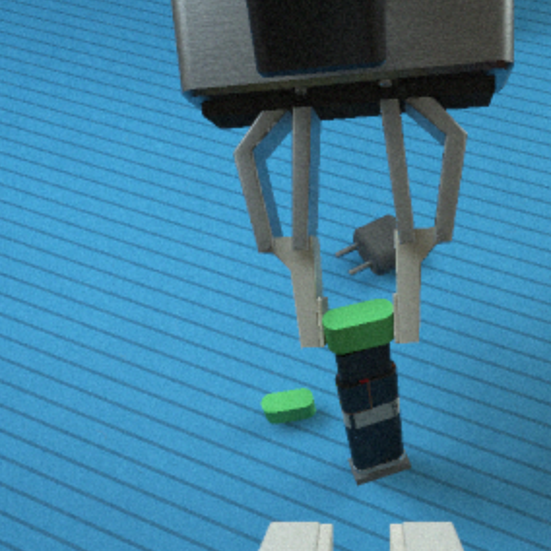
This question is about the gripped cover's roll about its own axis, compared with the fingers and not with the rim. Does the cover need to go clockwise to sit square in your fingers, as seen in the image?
Yes
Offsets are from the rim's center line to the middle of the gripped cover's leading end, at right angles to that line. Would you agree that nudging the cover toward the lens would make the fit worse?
Yes
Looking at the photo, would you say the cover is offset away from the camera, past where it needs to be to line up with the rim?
No
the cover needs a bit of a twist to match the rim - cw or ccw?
ccw
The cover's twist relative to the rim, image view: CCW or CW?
CW
